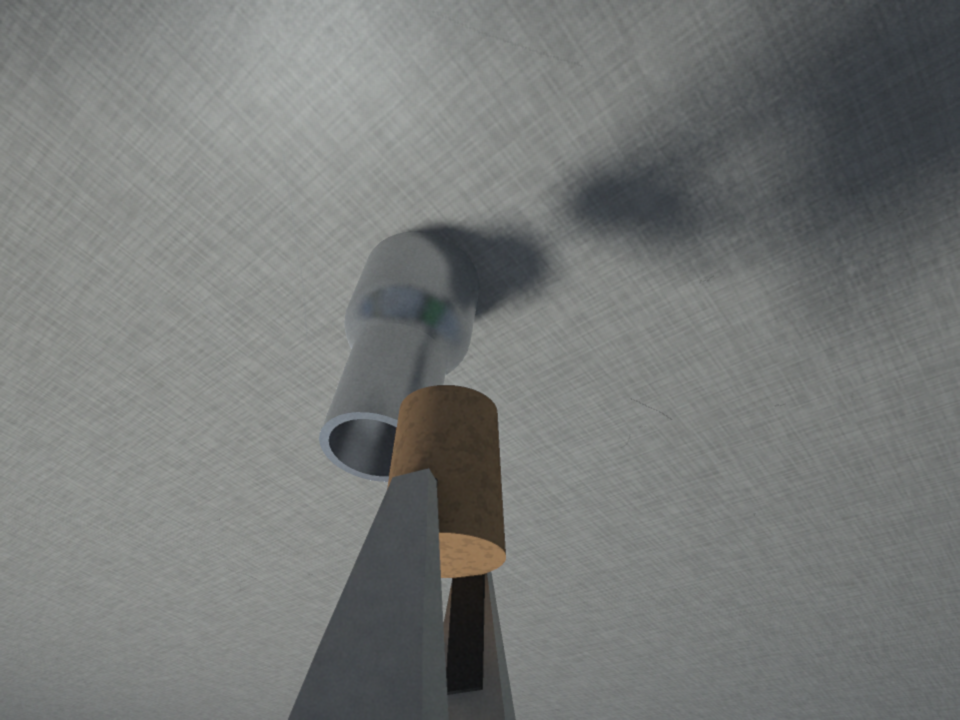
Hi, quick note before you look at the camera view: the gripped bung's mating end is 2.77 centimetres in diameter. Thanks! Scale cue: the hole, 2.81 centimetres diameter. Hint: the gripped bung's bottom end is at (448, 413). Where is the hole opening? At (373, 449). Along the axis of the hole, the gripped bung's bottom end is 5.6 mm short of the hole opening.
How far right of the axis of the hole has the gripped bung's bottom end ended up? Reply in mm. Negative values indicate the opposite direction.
18.3

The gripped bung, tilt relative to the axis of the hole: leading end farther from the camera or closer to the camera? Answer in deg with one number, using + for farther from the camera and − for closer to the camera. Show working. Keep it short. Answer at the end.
Leading end at (448, 413)
30 mm back along its center line: (443, 520)
If it were straight, that would be at (430, 510)
The difference has a component of 8.9 px farther from the camera
At about 2.32 px/mm, that's 8.9 / 2.32 = 3.8 mm
Its rear end leans asin(3.8 / 30) = 7° that way, so its leading end points closer to the camera
So: -7

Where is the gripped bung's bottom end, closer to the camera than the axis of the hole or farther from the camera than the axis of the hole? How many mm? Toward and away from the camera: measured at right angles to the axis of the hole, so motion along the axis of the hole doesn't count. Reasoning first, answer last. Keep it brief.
Leading end at (448, 413), hole at (373, 449)
Gap along the axis ≈ 5.6 mm
Pushed straight in, it lands at (451, 397)
Its miss has a component of 67.0 px closer to the camera
Scale that way ≈ 2.18 px/mm
Offset = 67.0 / 2.18 = 30.7 mm
So: closer, 30.7 mm

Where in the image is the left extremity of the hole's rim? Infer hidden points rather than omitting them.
(328, 439)

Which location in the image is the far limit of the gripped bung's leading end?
(440, 437)

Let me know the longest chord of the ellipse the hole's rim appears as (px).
92 px

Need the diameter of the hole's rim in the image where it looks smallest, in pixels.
54 px

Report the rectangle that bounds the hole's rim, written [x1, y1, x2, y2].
[328, 419, 418, 476]

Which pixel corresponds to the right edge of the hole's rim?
(418, 459)

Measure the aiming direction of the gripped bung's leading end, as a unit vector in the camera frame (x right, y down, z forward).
[0.01, -0.79, 0.61]

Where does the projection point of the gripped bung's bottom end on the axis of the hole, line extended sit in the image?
(369, 463)

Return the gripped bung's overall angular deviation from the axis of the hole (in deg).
10°
